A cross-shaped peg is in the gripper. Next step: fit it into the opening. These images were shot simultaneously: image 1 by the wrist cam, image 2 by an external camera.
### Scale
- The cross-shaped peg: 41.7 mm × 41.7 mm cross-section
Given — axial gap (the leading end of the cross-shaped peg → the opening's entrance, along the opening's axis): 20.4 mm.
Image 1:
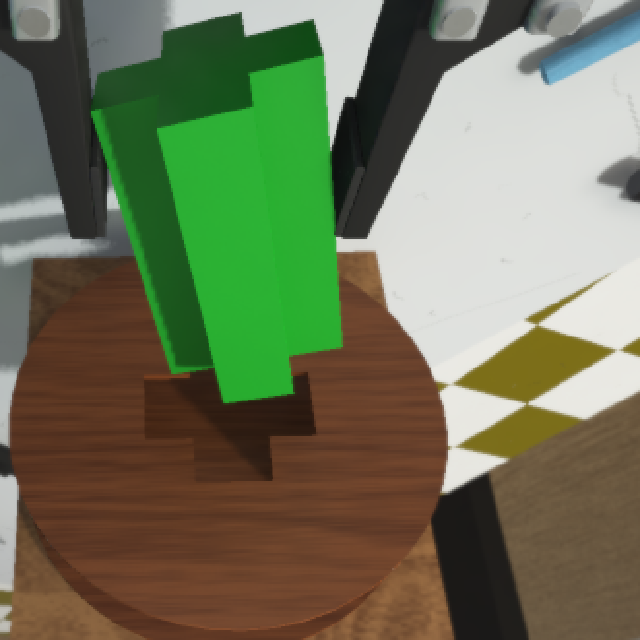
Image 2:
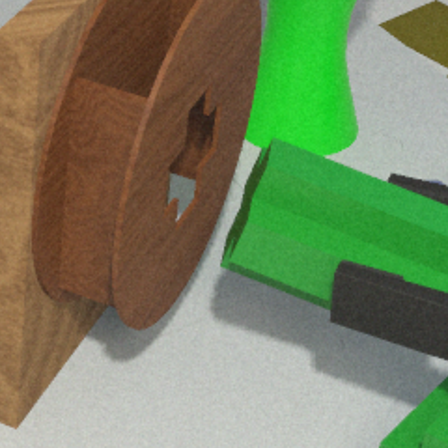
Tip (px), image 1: (253, 339)
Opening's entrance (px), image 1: (228, 405)
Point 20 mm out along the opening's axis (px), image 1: (235, 363)
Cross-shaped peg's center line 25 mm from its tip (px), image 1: (237, 255)
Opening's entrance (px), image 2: (193, 157)
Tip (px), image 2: (246, 201)
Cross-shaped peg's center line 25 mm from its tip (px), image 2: (321, 231)
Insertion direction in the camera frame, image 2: [-0.89, -0.24, 0.37]
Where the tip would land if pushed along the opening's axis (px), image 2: (186, 182)
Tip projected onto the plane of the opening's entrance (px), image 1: (244, 383)
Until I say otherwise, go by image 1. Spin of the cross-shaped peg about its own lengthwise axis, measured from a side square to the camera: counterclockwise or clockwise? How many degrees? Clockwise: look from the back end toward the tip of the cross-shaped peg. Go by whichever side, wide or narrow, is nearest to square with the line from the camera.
4° clockwise
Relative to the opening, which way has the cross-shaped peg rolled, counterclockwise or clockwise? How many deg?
1° clockwise
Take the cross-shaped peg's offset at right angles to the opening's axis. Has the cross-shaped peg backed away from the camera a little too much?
Yes
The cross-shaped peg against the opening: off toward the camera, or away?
away
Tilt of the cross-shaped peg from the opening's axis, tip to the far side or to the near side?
Near side
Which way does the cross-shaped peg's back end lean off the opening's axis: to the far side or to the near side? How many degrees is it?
11° to the far side
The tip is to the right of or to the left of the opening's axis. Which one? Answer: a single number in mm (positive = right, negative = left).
+3
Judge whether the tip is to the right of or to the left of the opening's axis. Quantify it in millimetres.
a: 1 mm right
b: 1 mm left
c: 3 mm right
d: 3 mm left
c
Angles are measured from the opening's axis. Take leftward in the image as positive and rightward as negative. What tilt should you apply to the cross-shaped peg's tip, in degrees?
16°
